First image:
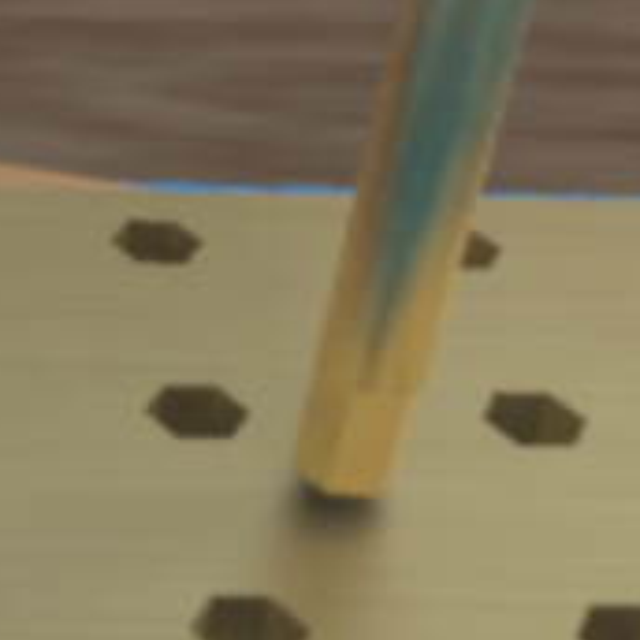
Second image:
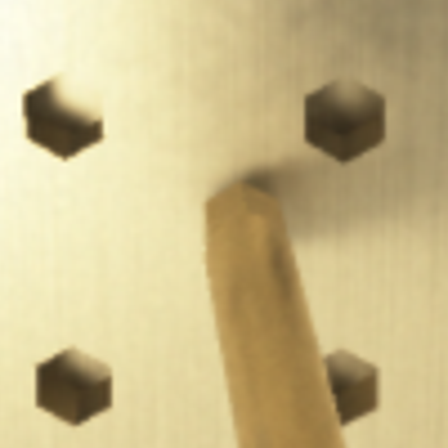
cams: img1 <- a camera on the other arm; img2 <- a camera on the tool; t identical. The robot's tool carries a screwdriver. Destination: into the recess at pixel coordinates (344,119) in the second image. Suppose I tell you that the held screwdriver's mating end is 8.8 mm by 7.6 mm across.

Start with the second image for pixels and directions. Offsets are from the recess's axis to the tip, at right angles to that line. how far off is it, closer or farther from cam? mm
farther, 10 mm
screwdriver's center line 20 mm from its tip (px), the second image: (258, 298)
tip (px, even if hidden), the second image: (240, 219)
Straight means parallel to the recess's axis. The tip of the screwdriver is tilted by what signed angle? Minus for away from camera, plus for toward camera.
+4.4°
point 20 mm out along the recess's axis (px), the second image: (350, 175)
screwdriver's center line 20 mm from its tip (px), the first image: (400, 254)
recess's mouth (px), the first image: (197, 411)
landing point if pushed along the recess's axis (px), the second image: (241, 215)
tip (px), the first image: (341, 474)
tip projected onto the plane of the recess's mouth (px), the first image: (337, 488)
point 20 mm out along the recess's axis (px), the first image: (229, 209)
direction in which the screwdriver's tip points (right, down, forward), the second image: [-0.13, -0.49, 0.86]
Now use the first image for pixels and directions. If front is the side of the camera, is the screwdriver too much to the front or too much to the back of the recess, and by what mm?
Too much to the front, 7 mm.
